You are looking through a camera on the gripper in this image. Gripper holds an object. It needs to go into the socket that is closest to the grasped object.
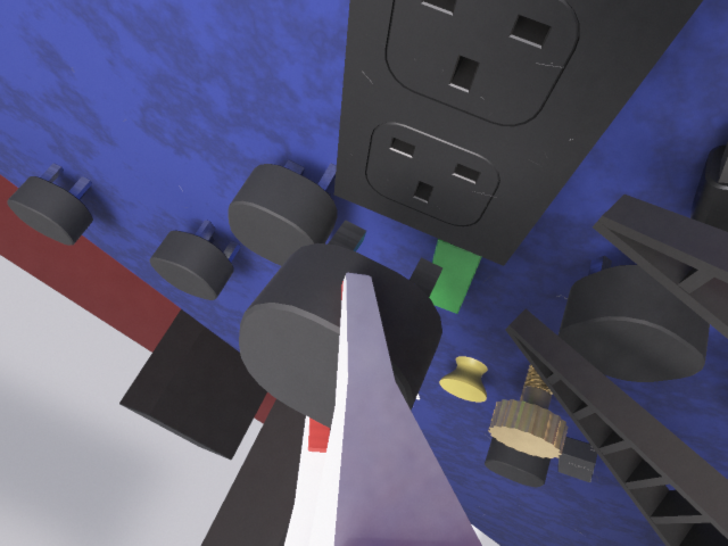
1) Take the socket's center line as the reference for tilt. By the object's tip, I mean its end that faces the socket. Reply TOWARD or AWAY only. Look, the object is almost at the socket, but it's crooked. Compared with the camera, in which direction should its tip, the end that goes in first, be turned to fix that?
TOWARD
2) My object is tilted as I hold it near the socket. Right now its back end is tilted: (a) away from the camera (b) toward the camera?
b
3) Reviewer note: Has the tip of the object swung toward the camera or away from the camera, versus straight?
The tip has swung 15° away from the camera.
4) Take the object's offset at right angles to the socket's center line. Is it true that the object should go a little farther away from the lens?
Yes
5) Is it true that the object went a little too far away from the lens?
No
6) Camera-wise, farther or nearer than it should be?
Nearer
